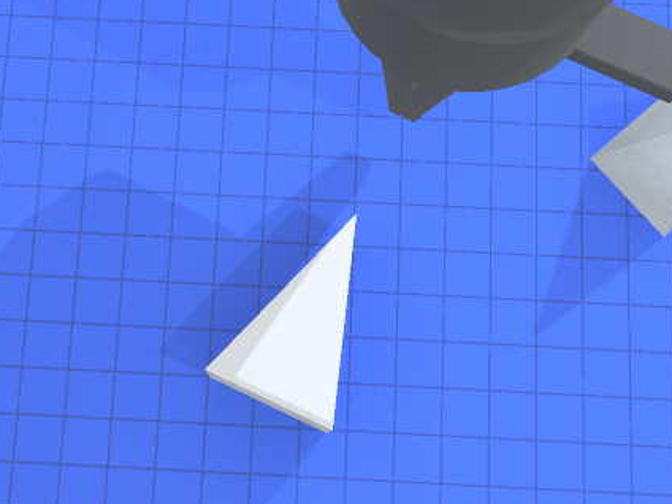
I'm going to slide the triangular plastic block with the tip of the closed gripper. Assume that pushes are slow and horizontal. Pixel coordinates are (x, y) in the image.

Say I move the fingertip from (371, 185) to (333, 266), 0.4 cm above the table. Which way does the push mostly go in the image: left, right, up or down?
down

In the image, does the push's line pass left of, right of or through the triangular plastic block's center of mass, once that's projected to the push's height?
Through it

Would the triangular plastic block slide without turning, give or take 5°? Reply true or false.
true
